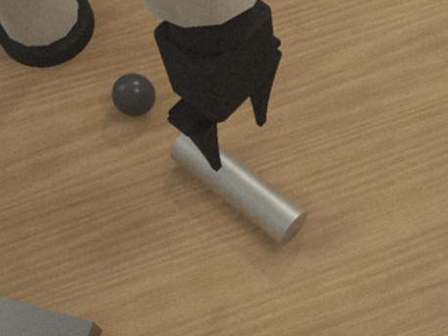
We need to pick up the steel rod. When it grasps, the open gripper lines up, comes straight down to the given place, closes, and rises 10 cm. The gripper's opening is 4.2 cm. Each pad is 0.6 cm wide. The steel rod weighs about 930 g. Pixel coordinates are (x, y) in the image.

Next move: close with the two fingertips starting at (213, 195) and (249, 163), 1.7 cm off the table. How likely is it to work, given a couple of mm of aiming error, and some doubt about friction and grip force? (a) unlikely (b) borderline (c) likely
b
